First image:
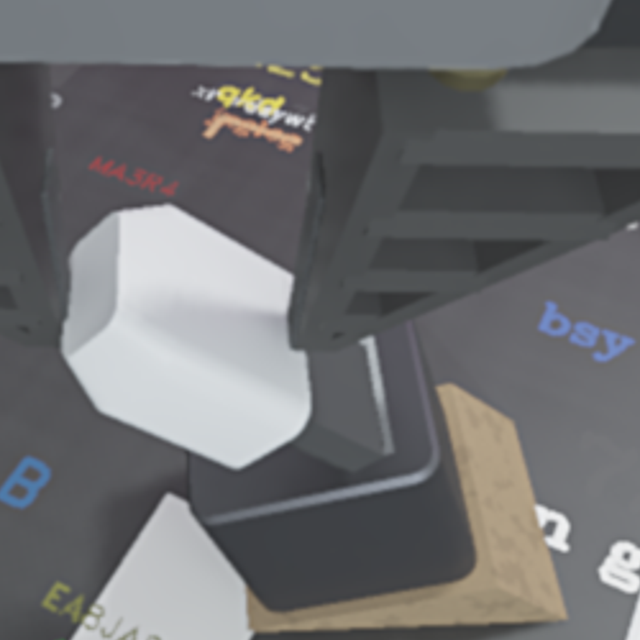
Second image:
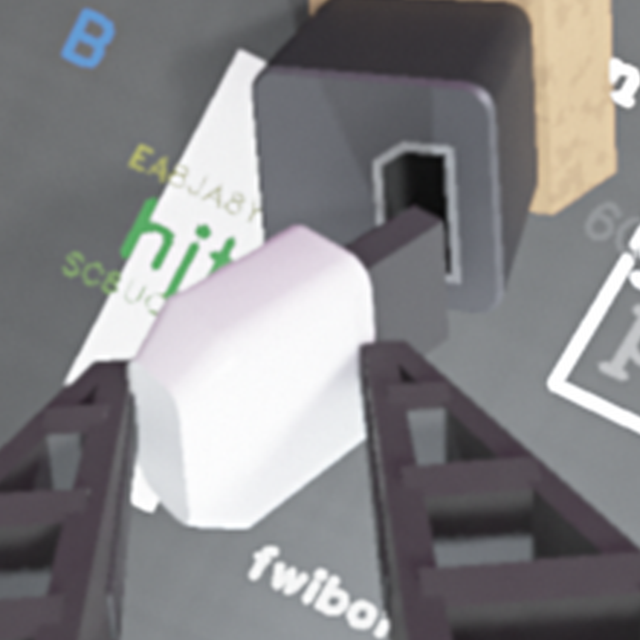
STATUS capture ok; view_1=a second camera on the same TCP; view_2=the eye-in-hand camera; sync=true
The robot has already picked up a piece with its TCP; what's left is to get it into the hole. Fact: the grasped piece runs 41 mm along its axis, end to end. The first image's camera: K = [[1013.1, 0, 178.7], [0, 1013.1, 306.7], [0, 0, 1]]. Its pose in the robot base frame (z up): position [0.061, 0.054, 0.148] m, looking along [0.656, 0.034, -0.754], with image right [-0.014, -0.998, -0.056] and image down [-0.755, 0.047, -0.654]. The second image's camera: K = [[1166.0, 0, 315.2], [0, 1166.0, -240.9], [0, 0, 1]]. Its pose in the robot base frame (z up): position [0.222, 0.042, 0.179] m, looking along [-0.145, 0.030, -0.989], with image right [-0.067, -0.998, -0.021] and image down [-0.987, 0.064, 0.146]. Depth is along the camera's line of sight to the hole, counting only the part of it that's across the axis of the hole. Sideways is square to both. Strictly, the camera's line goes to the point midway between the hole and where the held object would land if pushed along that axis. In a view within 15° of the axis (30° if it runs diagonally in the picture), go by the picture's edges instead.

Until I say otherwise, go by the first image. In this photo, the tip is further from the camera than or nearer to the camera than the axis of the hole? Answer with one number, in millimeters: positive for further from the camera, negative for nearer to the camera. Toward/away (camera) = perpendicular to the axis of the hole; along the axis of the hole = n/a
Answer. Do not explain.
-5
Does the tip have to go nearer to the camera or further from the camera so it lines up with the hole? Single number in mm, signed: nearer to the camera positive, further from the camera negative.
-5
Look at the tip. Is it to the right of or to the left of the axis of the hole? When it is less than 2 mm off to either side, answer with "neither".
neither
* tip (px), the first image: [352, 413]
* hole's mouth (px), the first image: [342, 401]
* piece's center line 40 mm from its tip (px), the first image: [97, 286]
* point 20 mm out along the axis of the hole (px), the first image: [300, 310]
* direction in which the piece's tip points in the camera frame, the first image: [0.77, 0.39, 0.51]
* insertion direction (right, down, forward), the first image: [0.37, 0.61, 0.71]
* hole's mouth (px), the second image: [416, 210]
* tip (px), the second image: [423, 265]
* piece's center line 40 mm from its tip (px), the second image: [165, 437]
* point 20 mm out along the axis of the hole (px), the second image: [371, 301]
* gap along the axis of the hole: 4 mm
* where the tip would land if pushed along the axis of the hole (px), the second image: [430, 248]
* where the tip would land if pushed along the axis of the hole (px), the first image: [360, 430]
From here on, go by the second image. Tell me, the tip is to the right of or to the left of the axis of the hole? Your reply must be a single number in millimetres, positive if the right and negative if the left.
+4
